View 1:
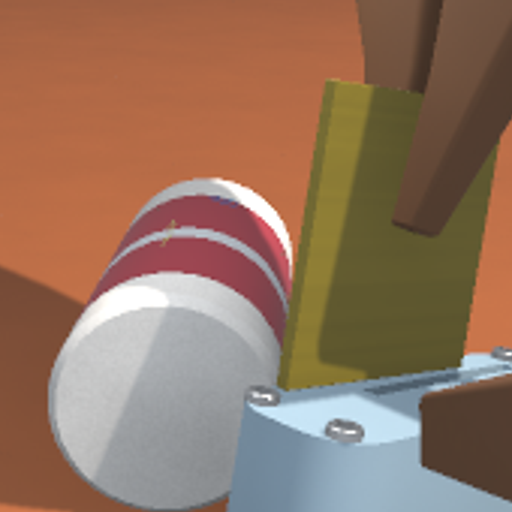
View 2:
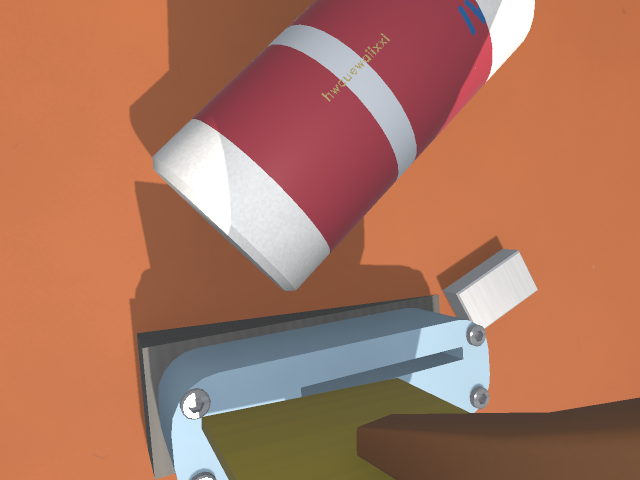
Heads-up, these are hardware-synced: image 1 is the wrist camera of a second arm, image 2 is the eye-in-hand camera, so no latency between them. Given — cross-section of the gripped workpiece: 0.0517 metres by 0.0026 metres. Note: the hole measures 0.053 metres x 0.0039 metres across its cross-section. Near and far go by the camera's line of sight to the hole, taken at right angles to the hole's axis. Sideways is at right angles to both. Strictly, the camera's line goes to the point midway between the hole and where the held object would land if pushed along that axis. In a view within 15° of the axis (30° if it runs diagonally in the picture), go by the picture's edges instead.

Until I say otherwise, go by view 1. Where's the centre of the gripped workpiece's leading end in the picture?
[376, 376]
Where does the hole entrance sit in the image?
[446, 378]
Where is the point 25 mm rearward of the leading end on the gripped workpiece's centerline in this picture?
[397, 249]
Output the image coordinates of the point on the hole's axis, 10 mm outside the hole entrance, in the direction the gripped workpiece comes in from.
[454, 331]
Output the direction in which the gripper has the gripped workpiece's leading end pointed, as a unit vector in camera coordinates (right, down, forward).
[-0.16, 0.99, 0.04]
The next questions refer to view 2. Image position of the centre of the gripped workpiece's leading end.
[309, 400]
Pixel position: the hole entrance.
[389, 372]
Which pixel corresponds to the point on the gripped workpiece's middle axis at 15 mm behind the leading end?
[339, 423]
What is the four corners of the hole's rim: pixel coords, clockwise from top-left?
[300, 387], [462, 346], [463, 359], [301, 402]
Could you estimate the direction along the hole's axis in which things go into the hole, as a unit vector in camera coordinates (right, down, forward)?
[-0.44, -0.01, 0.90]
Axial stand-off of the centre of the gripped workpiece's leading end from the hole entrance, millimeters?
3.2 mm
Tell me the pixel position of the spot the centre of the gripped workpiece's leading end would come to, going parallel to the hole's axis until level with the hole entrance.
[304, 396]
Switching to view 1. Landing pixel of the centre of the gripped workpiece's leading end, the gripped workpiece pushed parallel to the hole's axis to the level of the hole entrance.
[373, 392]
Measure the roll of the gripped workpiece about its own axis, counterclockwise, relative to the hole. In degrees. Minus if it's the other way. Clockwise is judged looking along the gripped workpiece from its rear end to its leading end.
-3.3
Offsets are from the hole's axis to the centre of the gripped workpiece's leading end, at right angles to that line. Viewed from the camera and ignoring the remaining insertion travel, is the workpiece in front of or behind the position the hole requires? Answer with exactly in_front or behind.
in_front
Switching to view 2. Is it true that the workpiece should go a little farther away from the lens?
Yes
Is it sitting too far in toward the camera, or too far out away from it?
Too far in toward the camera
